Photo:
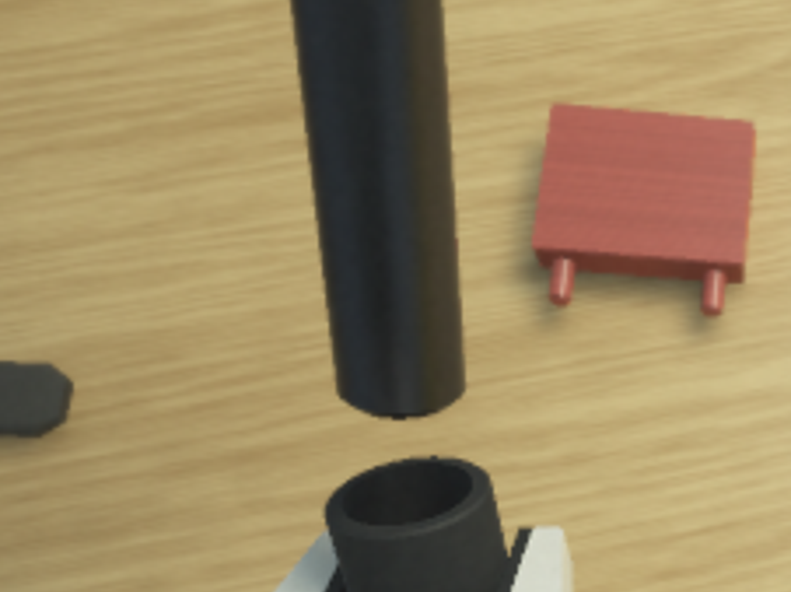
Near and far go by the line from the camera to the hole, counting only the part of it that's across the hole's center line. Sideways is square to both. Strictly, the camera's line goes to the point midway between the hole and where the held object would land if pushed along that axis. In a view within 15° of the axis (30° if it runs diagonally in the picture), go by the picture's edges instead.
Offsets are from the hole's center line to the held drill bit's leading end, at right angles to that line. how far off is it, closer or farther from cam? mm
closer, 2.7 mm
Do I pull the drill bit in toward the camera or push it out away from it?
Push it out away from the camera, 2.7 mm.
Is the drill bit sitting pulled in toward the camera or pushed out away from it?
Pulled in toward the camera, 2.7 mm.
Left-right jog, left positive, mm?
1.8 mm
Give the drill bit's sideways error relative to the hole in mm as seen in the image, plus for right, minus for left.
+1.8 mm
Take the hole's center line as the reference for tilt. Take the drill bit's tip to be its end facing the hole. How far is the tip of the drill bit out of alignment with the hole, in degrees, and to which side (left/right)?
8 degrees, left
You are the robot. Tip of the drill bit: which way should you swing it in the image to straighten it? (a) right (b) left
a
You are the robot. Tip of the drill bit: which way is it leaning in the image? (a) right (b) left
b
